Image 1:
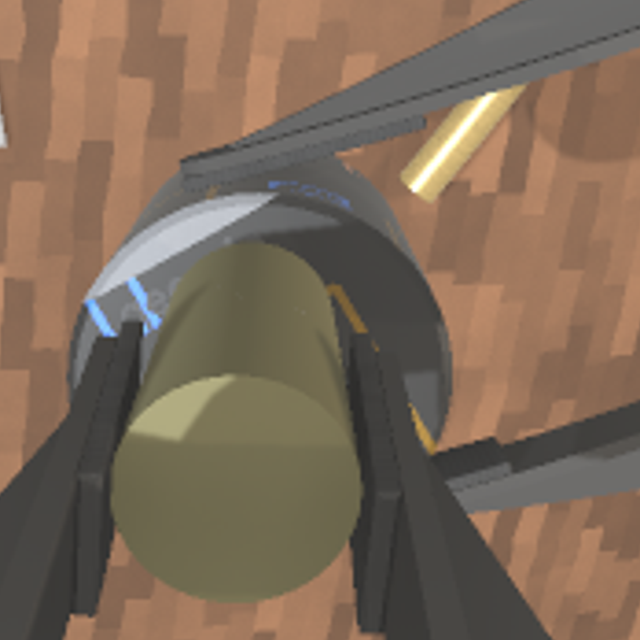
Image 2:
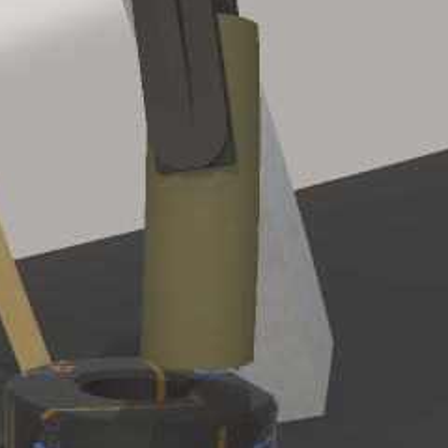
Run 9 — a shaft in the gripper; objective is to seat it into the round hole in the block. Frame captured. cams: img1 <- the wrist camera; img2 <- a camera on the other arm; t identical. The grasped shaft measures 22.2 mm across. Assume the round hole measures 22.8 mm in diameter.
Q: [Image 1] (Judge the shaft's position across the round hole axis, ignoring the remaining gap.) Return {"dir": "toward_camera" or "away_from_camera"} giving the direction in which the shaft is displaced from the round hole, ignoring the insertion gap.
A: {"dir": "toward_camera"}
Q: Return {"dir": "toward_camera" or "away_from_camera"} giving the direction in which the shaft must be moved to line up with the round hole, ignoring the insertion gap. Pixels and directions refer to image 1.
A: {"dir": "away_from_camera"}
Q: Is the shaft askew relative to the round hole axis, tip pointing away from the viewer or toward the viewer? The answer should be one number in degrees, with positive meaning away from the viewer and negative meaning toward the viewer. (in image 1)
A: 0
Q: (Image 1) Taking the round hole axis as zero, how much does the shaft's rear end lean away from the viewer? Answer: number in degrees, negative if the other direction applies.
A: 0
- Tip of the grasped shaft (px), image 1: (250, 322)
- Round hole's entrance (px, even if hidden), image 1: (257, 393)
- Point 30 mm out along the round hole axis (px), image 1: (250, 465)
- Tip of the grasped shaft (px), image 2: (197, 357)
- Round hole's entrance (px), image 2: (136, 383)
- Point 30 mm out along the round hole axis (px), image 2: (141, 233)
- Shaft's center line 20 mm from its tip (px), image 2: (201, 255)
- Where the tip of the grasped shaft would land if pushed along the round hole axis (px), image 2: (195, 387)
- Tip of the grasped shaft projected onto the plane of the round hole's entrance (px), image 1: (251, 312)
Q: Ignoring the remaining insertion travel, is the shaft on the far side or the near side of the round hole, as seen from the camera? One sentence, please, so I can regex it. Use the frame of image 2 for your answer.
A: It is on the near side.
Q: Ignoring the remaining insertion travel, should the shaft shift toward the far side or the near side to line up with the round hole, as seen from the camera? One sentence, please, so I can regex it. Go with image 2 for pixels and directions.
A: It should shift toward the far side.
